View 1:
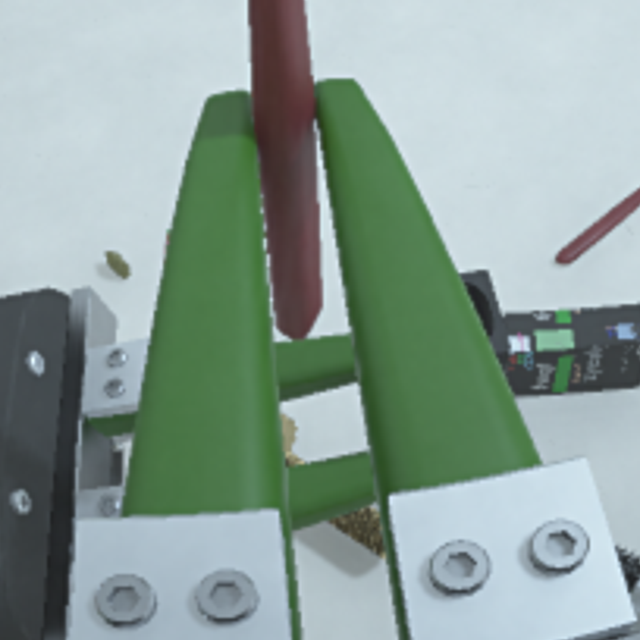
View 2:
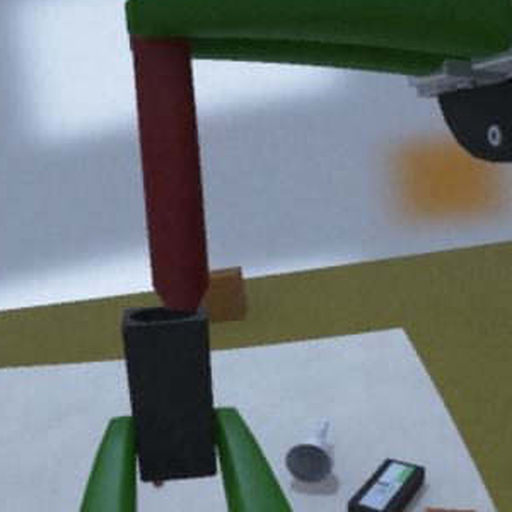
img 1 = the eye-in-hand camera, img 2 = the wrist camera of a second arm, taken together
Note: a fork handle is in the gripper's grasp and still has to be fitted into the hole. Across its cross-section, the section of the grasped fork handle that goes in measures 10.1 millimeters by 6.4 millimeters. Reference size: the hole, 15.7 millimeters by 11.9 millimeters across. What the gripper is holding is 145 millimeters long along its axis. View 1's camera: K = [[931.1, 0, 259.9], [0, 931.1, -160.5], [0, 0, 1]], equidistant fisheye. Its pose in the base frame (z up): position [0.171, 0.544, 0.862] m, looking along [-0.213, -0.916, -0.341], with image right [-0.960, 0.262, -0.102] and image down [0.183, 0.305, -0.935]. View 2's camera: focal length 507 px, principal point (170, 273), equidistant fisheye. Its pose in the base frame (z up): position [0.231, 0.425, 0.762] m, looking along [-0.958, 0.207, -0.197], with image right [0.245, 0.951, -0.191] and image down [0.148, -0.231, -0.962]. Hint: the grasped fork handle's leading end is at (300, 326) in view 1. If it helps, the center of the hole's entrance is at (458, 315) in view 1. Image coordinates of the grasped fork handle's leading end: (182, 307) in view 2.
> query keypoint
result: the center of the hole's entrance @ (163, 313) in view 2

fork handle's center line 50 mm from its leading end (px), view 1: (284, 113)
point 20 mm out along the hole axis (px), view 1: (465, 247)
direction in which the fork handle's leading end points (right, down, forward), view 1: [0.07, 0.89, 0.44]
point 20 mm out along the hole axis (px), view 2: (156, 226)
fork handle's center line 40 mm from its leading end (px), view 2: (162, 71)
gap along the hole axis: 9 mm
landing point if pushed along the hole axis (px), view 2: (186, 353)
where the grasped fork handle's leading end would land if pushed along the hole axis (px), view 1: (303, 352)
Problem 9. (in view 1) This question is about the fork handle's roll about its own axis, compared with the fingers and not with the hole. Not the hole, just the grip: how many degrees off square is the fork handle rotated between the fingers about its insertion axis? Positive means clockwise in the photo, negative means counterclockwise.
28°
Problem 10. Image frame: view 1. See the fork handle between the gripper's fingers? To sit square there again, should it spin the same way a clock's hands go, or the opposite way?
It should spin the opposite way to a clock's hands, by 28°.
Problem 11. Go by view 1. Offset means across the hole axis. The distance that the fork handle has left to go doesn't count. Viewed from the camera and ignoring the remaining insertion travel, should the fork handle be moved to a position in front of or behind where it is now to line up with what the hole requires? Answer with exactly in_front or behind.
behind
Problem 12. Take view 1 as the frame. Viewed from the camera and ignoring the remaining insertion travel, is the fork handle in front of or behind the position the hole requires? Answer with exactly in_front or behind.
in_front
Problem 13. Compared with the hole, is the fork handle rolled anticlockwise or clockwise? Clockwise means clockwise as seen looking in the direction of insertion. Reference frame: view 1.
clockwise
